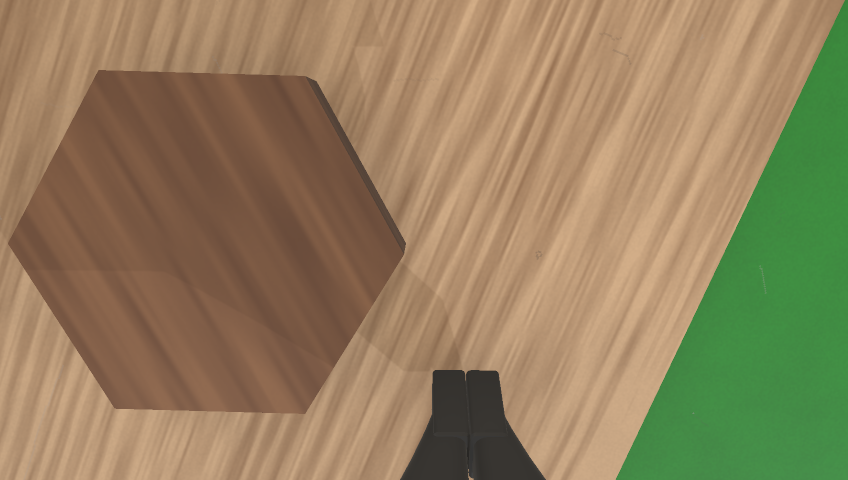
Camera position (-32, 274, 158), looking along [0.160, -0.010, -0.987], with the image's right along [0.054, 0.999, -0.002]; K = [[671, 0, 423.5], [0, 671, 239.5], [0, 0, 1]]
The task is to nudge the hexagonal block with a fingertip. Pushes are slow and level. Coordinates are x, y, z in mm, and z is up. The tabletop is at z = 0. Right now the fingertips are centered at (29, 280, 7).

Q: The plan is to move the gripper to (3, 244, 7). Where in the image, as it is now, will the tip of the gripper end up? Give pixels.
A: (306, 295)

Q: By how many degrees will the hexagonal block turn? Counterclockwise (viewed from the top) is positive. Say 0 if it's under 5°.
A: 0
